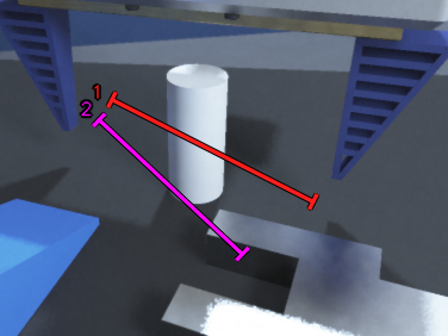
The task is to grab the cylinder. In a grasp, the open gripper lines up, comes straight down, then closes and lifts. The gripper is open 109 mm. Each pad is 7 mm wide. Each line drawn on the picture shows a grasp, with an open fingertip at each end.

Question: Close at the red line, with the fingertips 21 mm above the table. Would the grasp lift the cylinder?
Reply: Yes.
